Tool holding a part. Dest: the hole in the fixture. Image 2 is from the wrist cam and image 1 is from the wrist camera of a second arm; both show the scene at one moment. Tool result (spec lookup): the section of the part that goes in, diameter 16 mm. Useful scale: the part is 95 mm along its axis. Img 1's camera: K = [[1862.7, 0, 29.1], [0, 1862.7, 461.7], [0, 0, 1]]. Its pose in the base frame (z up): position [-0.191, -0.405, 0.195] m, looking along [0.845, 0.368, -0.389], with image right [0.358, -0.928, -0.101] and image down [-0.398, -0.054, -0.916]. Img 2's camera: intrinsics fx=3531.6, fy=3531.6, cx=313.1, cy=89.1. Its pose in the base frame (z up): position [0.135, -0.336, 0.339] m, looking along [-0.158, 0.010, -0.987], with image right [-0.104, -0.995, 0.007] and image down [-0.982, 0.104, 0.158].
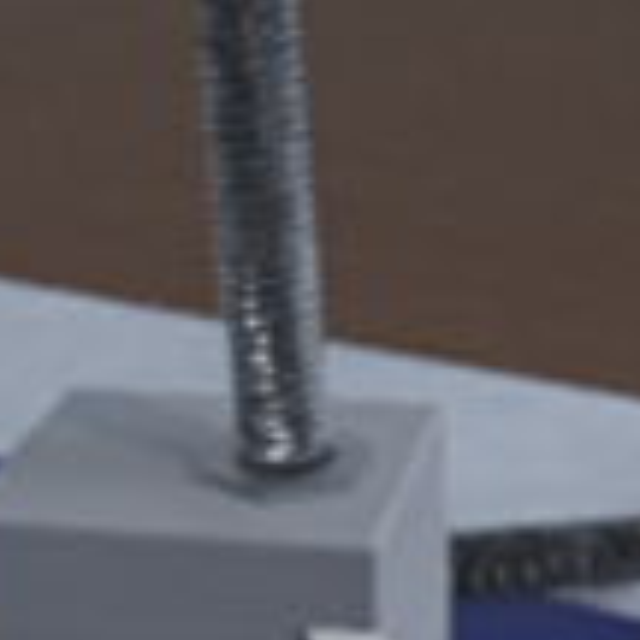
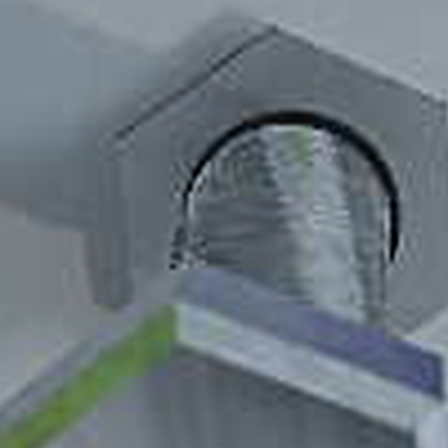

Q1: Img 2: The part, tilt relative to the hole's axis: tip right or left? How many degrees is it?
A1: 2° right
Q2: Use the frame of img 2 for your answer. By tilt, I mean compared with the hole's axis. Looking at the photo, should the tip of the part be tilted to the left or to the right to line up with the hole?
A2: To the left.
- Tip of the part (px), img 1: [283, 446]
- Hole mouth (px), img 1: [285, 455]
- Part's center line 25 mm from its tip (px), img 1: [270, 300]
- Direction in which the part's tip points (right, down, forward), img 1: [0.13, 0.92, 0.37]
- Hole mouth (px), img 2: [291, 218]
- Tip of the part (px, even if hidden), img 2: [288, 222]
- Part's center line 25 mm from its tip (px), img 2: [275, 291]
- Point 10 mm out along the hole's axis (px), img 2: [291, 245]
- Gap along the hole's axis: 2 mm
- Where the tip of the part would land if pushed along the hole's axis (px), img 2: [288, 218]
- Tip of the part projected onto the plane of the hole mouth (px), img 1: [283, 455]
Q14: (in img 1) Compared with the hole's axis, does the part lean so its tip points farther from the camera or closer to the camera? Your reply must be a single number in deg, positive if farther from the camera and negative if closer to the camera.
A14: -1
